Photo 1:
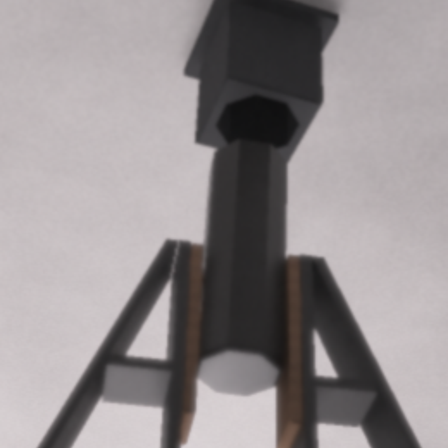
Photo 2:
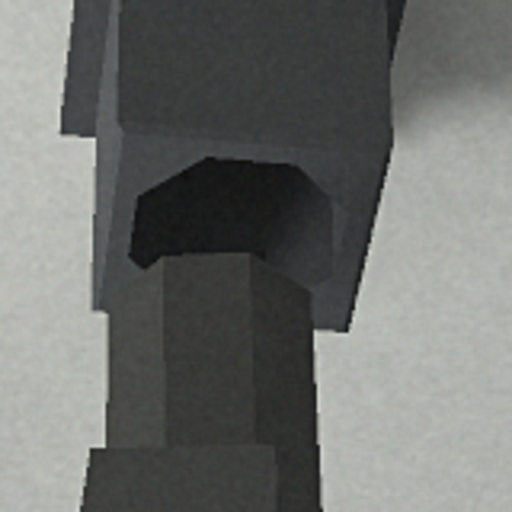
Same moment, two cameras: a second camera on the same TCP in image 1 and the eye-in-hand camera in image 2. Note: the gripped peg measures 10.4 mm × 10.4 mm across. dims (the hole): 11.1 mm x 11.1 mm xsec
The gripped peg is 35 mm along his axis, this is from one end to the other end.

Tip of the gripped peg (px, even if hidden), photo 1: (248, 164)
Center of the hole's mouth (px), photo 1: (257, 125)
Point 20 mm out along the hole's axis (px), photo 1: (254, 234)
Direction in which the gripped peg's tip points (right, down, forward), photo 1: [0.05, -0.78, 0.63]
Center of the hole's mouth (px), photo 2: (237, 236)
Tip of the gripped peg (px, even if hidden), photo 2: (211, 317)
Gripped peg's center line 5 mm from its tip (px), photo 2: (212, 389)
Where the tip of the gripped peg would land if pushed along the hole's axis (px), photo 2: (211, 225)
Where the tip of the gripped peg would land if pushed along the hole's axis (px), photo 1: (249, 130)
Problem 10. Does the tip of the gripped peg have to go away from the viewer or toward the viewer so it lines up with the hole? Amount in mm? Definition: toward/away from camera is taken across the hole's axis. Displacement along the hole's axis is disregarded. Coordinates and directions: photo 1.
1.2 mm toward
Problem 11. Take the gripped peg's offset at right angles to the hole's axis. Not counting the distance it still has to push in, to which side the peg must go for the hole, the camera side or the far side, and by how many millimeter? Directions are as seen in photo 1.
To the camera side, 1.2 mm.
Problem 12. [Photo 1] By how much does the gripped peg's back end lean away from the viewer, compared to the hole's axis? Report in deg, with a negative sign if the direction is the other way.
-1
